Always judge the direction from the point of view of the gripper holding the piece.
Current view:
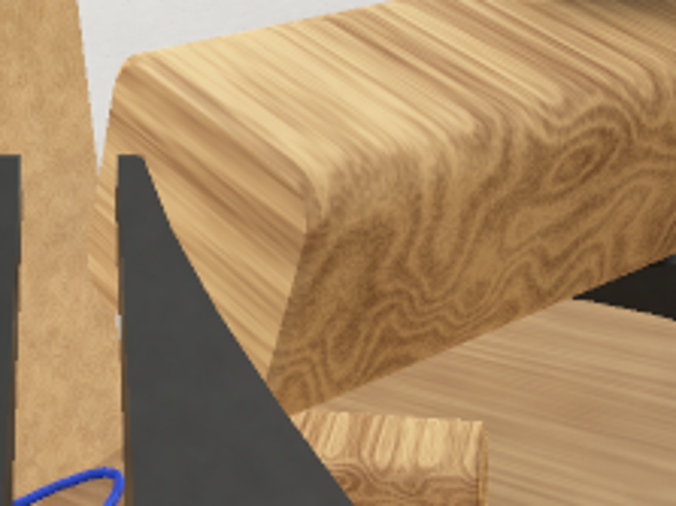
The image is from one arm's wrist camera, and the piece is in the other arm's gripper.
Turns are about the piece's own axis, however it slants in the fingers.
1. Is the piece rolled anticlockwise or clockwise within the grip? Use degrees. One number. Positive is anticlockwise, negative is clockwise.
20
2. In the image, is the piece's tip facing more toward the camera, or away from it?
Toward
